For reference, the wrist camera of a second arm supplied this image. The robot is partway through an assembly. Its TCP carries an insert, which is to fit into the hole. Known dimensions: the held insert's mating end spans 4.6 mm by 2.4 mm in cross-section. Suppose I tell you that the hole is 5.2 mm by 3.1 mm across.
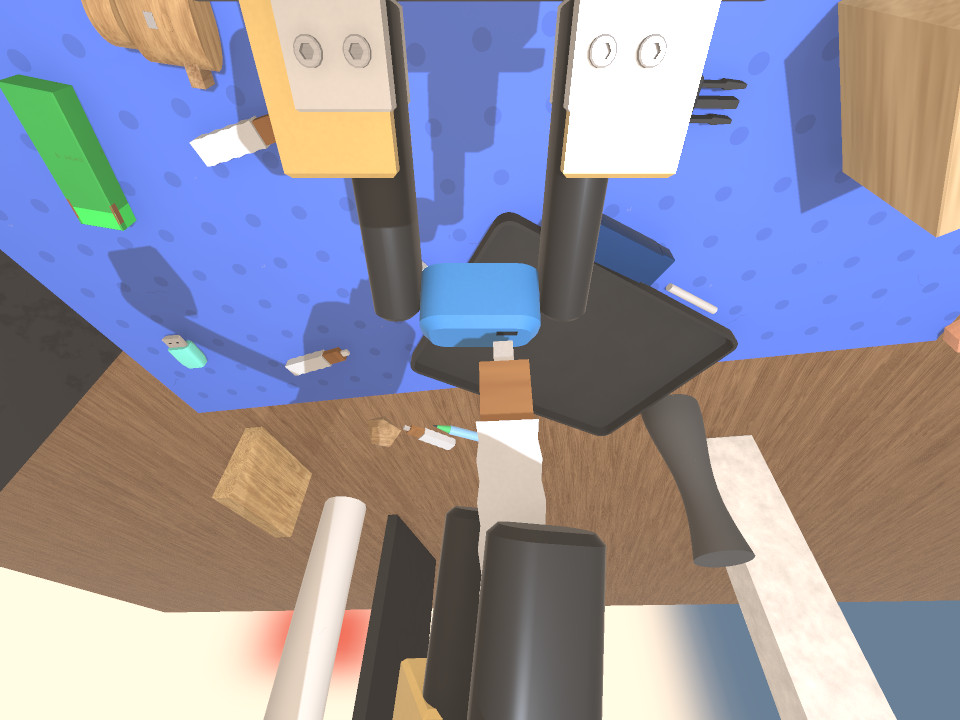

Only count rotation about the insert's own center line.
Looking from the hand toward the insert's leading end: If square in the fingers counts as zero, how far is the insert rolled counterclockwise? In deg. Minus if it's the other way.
25
